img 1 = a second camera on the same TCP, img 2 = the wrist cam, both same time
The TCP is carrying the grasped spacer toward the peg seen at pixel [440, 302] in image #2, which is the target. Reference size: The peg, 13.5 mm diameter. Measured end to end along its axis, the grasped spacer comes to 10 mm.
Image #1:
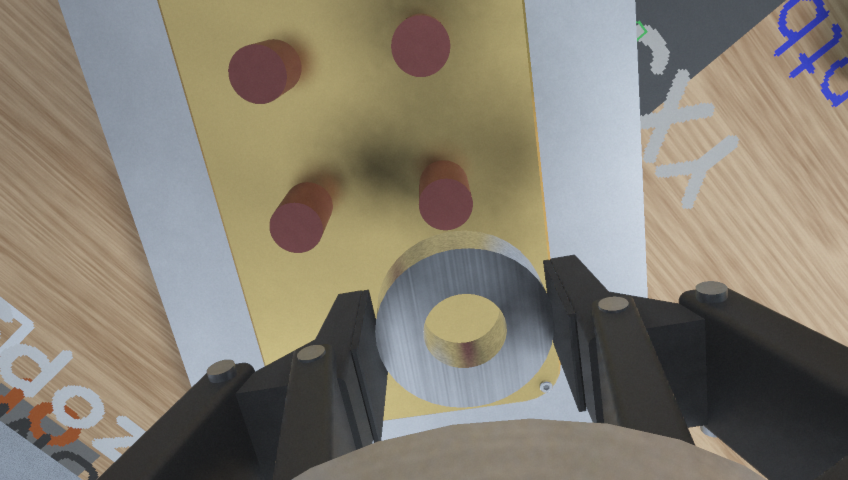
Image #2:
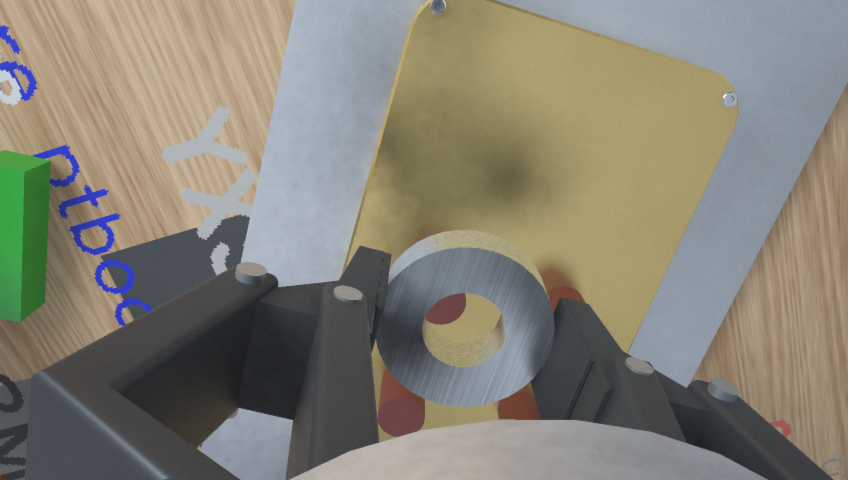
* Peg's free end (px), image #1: [445, 204]
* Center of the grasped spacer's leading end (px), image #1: [460, 308]
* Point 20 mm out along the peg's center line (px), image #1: [448, 232]
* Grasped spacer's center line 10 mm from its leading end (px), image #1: [465, 331]
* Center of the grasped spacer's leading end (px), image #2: [462, 307]
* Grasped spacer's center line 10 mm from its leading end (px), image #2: [464, 330]
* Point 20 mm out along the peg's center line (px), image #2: [442, 340]
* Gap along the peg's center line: 29.6 mm
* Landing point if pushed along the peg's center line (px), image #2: [456, 255]
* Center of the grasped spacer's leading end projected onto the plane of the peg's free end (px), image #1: [454, 255]
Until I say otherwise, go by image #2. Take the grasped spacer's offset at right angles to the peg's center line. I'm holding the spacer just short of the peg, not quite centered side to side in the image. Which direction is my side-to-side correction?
Leftward.
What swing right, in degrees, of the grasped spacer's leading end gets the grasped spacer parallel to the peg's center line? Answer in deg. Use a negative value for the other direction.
-2
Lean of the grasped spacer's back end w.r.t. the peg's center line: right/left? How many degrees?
2° left
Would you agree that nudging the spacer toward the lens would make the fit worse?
Yes
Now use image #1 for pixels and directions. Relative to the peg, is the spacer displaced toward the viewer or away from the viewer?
Away from the viewer
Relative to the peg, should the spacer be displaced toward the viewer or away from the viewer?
Toward the viewer
